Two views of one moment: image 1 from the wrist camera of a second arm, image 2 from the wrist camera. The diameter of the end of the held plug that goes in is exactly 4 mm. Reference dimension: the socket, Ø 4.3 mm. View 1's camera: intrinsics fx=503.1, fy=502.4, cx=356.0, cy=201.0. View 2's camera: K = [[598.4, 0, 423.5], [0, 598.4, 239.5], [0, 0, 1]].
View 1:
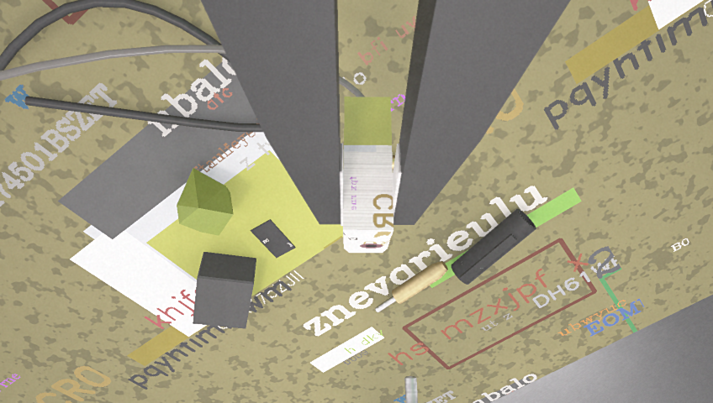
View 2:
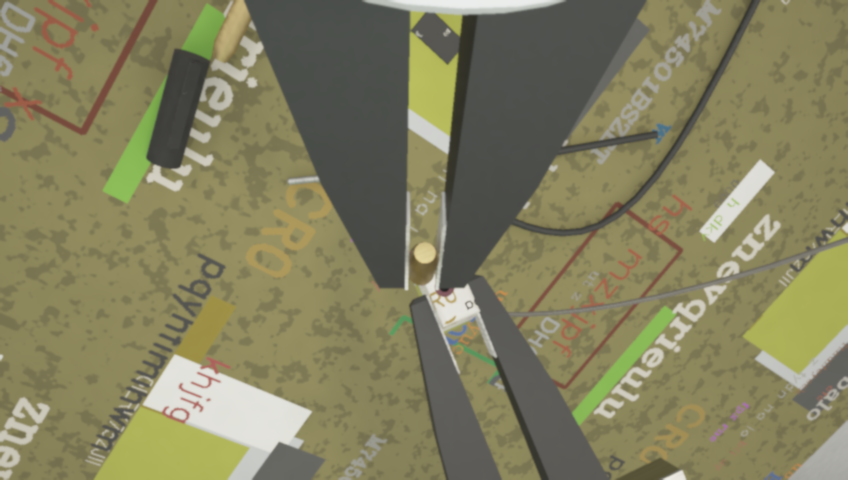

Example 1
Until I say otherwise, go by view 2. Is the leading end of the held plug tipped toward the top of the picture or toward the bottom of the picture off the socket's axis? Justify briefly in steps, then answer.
Leading end at [419, 280]
50 mm back along its center line: [424, 254]
If it were straight, that would be at [425, 246]
The difference has a component of 7.2 px toward the bottom of the picture
At about 3.68 px/mm, that's 7.2 / 3.68 = 2.0 mm
Its rear end leans asin(2.0 / 50) = 2° that way, so its leading end points toward the top of the picture
So: Up

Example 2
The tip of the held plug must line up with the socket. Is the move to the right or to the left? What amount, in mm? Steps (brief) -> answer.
Leading end at [419, 280], socket at [444, 287]
Gap along the axis ≈ 44.2 mm
Pushed straight in, it lands at [416, 298]
Its miss has a component of 27.9 px to the left
Scale that way ≈ 2.38 px/mm
Offset = 27.9 / 2.38 = 11.7 mm
So: Right, 11.7 mm

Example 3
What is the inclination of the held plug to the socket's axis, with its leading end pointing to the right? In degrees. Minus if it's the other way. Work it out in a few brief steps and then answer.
Leading end at [419, 280]
50 mm back along its center line: [424, 254]
If it were straight, that would be at [425, 246]
The difference has a component of 0.6 px to the left
At about 3.77 px/mm, that's 0.6 / 3.77 = 0.2 mm
Its rear end leans asin(0.2 / 50) = 0° that way
So: 0

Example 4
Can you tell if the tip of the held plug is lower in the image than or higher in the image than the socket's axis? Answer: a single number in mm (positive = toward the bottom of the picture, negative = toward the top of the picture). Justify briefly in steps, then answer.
Leading end at [419, 280], socket at [444, 287]
Gap along the axis ≈ 44.2 mm
Pushed straight in, it lands at [416, 298]
Its miss has a component of 12.0 px toward the bottom of the picture
Scale that way ≈ 2.37 px/mm
Offset = 12.0 / 2.37 = 5.1 mm
So: 5.1
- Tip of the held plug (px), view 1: [410, 376]
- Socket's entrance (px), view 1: [371, 245]
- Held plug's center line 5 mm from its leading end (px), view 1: [411, 392]
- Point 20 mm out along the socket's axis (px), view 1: [371, 302]
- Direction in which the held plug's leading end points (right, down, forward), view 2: [-0.03, 0.20, 0.98]
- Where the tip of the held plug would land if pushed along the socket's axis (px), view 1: [406, 246]

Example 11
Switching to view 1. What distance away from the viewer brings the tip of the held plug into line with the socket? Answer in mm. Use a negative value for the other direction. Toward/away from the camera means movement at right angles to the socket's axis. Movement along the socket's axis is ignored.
-1.0

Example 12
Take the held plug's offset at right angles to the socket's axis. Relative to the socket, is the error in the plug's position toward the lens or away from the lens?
Away from the lens
